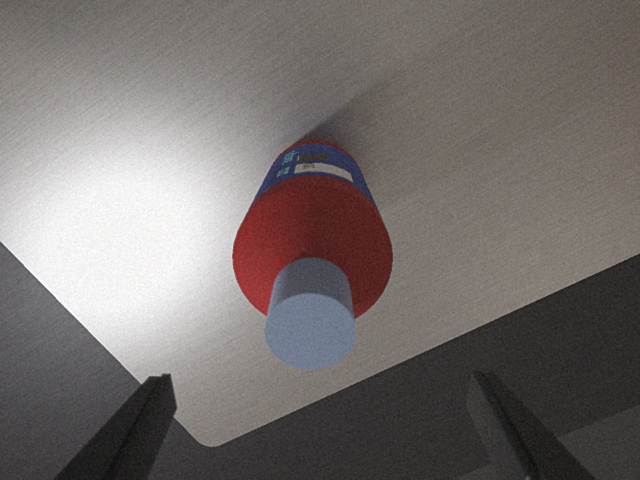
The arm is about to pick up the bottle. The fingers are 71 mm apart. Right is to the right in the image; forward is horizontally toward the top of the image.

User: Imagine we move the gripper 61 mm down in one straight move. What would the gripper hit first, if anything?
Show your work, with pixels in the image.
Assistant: Path of the gripper's tip: (321, 388) to (320, 273)
Height above the table: 190 mm to 129 mm
Nothing is in the way.
Answer: Nothing

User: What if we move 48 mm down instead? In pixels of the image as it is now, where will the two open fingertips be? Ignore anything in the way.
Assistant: (220, 289) and (420, 288)

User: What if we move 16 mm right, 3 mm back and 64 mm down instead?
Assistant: (270, 277) and (450, 275)

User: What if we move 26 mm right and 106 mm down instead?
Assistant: (301, 230) and (445, 229)

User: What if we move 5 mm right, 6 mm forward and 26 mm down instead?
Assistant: (218, 308) and (457, 306)

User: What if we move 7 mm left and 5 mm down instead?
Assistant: (153, 375) and (433, 373)

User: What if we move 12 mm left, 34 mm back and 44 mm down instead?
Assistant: (196, 374) and (384, 372)

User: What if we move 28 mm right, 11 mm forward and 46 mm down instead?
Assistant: (300, 264) and (508, 262)
